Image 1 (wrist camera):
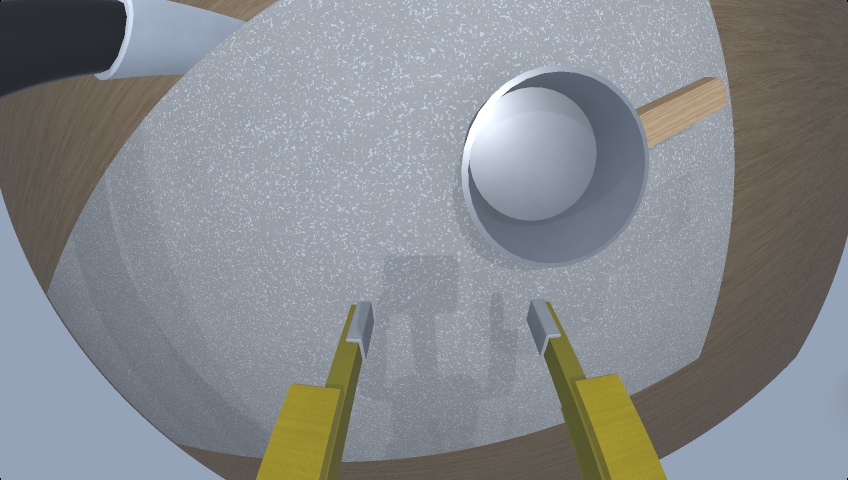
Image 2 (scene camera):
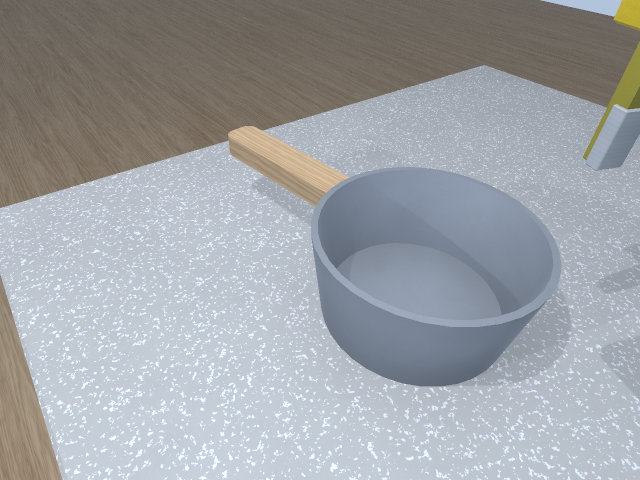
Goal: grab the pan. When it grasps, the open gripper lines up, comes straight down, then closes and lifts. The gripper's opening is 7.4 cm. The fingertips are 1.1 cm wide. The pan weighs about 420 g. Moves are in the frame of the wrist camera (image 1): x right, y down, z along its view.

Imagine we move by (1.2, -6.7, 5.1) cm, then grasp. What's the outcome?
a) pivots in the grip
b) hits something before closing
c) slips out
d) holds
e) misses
a
